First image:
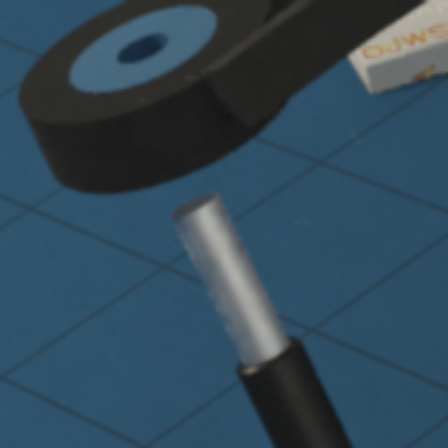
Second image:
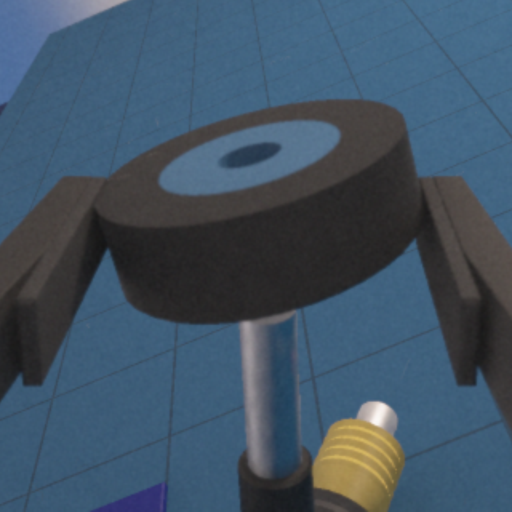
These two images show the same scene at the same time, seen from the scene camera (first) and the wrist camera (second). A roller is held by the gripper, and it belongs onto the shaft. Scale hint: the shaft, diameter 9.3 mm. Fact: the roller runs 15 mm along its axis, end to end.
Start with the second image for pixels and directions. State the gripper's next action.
Tilt the roller's back end 12° to the right and 4° toward the viewer, pivoting on its leading end. Shift the roller 1.5 mm to the left and 4.8 mm away from the viewer. Then push it straight on.
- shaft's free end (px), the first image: (194, 205)
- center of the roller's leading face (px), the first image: (175, 121)
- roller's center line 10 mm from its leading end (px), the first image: (153, 72)
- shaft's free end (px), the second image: (267, 308)
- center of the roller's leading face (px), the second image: (274, 244)
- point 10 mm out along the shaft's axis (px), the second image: (264, 253)
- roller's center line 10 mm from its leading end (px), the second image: (257, 184)
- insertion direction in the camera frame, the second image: [0.03, 0.94, 0.34]
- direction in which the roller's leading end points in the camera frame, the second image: [0.24, 0.93, 0.27]
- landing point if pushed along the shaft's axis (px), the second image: (277, 324)
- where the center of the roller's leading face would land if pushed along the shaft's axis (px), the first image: (209, 192)
